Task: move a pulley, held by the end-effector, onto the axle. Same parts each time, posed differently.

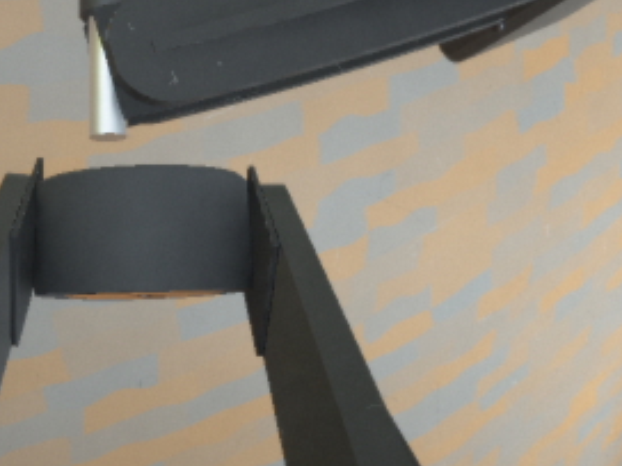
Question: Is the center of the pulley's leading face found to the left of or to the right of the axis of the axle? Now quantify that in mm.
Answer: right, 6 mm
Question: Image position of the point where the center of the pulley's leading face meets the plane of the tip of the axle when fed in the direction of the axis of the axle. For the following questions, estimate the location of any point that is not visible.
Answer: [139, 140]

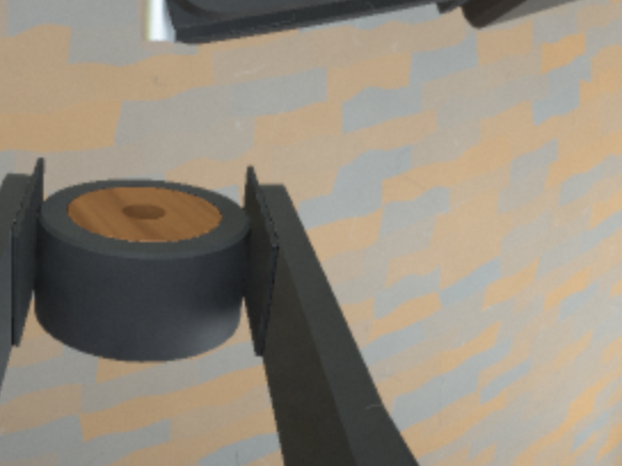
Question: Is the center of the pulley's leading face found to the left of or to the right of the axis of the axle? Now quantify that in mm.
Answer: left, 1 mm
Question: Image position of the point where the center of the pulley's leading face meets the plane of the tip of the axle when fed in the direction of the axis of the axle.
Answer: [151, 42]
